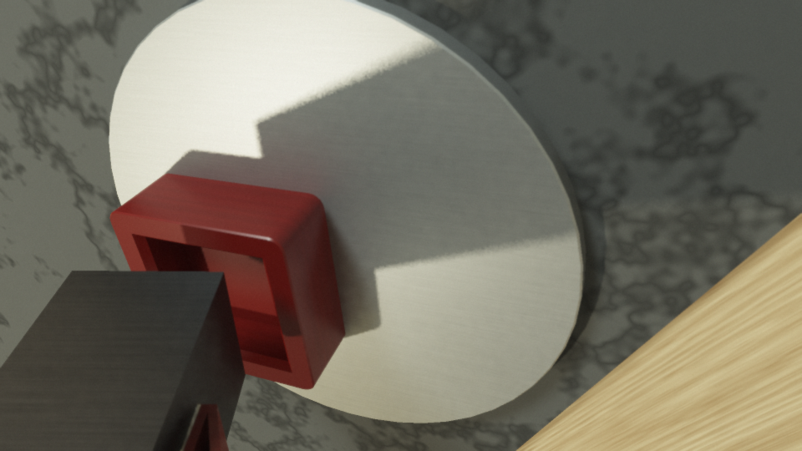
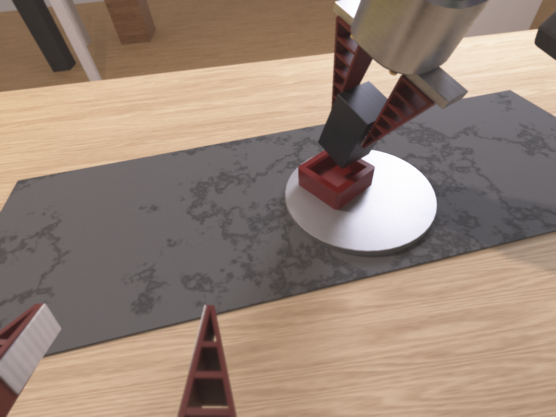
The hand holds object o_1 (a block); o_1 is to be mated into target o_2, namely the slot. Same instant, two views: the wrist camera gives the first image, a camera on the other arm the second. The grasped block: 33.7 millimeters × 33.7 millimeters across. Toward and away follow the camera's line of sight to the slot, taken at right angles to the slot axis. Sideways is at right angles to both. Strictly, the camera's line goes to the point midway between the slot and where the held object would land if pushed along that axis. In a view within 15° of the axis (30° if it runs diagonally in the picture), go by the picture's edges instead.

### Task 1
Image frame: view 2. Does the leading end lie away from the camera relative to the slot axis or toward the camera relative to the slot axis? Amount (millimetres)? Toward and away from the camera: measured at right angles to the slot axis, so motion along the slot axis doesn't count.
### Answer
6.3 mm away
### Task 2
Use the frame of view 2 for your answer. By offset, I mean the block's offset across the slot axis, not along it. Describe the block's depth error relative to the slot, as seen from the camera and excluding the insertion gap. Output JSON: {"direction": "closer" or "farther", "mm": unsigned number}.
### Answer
{"direction": "farther", "mm": 6.3}
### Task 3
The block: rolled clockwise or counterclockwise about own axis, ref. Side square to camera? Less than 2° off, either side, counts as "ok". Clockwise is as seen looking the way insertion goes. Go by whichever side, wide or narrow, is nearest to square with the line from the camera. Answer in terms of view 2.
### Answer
clockwise
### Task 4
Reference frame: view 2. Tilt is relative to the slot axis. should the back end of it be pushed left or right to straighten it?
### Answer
left
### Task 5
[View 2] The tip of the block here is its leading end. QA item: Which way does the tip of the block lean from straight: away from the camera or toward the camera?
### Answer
The tip leans 13° away from the camera.
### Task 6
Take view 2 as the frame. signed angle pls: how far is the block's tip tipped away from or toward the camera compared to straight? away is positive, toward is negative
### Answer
+13°
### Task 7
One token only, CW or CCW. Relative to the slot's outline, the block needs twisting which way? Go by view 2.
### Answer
CCW
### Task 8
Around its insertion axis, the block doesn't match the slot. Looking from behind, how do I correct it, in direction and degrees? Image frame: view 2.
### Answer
Counter-clockwise by 4°
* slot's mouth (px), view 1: (214, 305)
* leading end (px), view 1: (165, 325)
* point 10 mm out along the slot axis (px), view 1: (191, 330)
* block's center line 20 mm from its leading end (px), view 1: (133, 392)
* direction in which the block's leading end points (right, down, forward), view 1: [0.01, -0.57, 0.82]
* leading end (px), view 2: (343, 148)
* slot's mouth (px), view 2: (336, 166)
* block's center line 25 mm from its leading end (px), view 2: (353, 129)
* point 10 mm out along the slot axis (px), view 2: (336, 158)
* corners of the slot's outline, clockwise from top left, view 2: (308, 167), (334, 150), (364, 166), (337, 185)
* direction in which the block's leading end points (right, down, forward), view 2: [-0.16, 0.46, 0.87]
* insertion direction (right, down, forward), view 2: [0.06, 0.69, 0.72]
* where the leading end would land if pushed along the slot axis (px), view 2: (341, 163)
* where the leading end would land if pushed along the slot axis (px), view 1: (206, 282)
